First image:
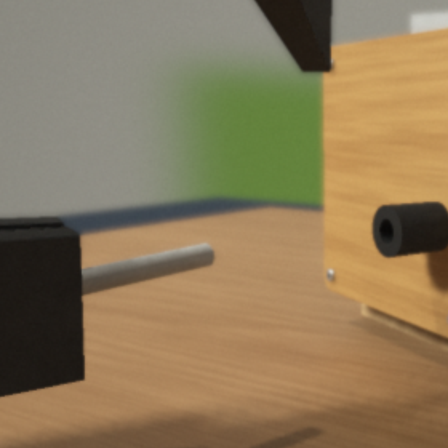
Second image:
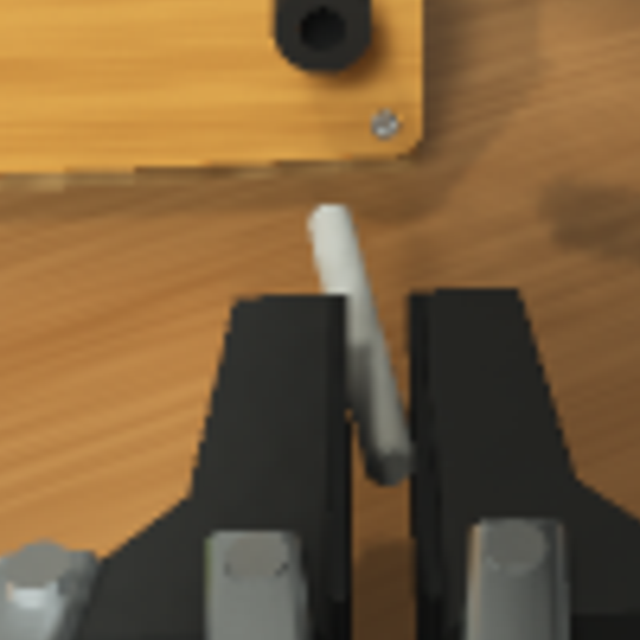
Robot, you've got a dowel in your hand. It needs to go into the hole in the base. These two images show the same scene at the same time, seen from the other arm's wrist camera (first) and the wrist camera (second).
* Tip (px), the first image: (210, 254)
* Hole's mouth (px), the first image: (386, 231)
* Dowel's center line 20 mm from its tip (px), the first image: (105, 277)
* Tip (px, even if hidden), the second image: (329, 219)
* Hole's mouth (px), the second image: (322, 29)
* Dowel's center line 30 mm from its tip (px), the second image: (380, 424)
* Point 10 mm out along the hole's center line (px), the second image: (324, 66)
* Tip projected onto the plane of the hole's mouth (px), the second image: (322, 36)
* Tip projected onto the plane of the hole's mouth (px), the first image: (386, 235)

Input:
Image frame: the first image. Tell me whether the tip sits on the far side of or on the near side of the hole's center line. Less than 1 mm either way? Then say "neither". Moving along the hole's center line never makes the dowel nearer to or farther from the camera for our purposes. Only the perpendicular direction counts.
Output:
neither

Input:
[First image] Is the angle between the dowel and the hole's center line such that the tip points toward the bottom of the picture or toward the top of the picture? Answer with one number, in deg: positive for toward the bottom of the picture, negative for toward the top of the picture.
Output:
-6.1

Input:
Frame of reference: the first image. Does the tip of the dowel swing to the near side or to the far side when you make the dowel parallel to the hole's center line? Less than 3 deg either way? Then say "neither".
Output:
Near side

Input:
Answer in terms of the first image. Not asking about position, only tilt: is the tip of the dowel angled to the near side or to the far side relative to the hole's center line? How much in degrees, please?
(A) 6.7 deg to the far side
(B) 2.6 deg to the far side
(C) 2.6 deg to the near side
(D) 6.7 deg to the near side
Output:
A

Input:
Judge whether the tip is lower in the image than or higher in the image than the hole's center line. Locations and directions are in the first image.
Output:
Lower

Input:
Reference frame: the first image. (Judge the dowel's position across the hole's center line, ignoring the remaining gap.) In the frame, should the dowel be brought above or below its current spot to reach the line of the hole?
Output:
Above
